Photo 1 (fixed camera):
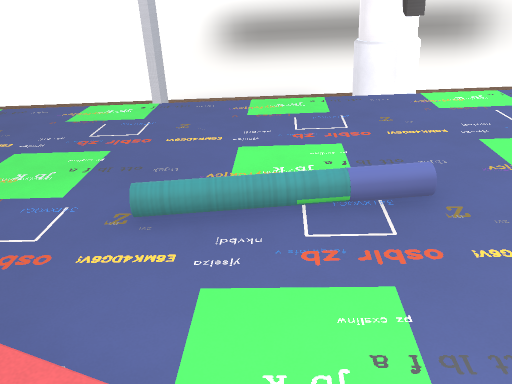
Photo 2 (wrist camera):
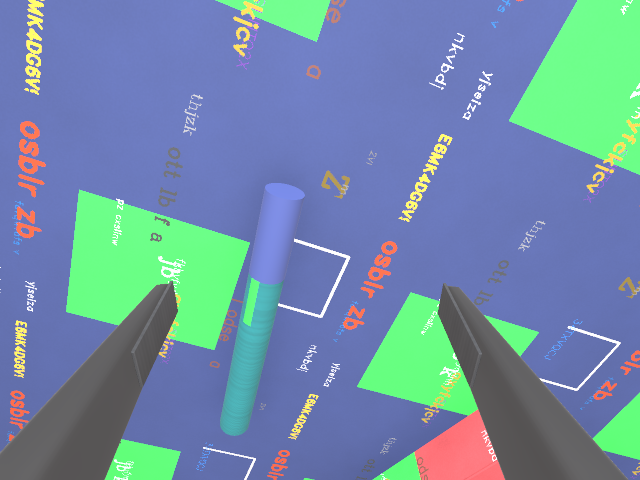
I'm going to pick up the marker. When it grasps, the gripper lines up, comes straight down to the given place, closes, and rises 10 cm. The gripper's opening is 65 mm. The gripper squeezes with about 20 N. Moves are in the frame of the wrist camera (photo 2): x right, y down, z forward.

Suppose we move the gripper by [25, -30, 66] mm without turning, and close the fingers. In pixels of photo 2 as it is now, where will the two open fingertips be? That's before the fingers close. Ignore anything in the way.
[295, 200] and [454, 202]

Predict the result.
A finger hits the marker on the way in.
